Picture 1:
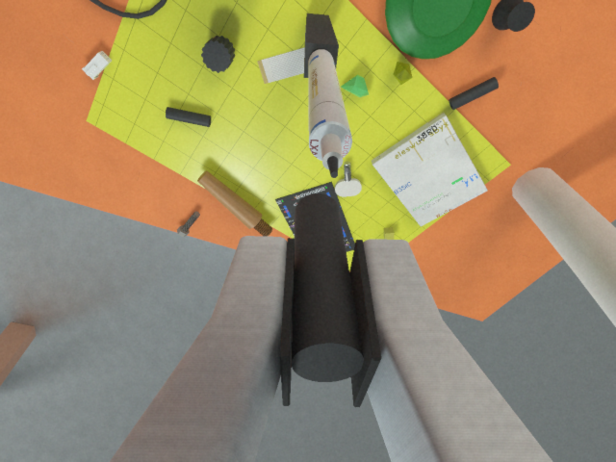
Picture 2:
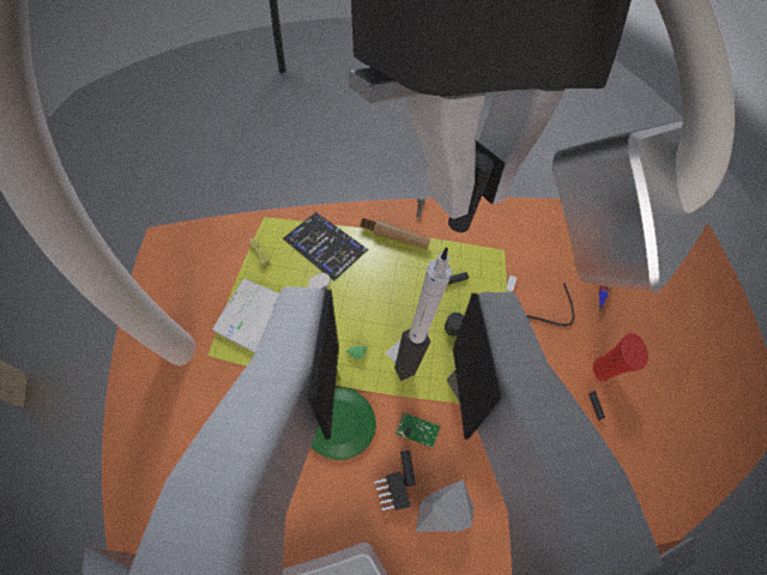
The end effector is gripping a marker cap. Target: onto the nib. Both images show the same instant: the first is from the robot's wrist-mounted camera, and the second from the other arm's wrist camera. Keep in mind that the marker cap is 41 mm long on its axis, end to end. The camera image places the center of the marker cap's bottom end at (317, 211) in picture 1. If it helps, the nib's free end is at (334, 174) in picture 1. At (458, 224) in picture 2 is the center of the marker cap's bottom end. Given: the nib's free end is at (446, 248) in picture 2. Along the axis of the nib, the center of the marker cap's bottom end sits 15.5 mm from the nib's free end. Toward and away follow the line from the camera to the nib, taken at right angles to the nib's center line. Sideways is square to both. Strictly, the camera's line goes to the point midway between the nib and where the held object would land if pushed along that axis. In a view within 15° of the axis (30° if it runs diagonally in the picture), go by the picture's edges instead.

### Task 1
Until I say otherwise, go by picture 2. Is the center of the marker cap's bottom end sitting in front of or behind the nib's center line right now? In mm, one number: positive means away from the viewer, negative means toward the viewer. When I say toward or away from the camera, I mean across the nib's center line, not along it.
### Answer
5.0

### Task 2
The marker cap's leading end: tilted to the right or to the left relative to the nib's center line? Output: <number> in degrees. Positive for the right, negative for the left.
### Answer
-1

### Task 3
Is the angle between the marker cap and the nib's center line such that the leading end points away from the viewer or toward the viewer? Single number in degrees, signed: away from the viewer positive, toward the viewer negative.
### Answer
2

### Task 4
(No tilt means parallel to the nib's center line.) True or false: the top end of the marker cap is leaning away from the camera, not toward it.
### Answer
False
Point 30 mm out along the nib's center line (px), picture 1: (342, 246)
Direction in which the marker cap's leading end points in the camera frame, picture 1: [-0.02, -0.62, 0.79]
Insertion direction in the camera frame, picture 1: [0.00, -0.65, 0.76]
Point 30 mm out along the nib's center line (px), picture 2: (458, 209)
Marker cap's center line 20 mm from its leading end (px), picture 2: (468, 196)
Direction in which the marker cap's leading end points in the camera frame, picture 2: [-0.04, 0.47, 0.88]
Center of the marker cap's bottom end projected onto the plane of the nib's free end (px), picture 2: (452, 242)
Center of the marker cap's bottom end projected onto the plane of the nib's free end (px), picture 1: (315, 179)
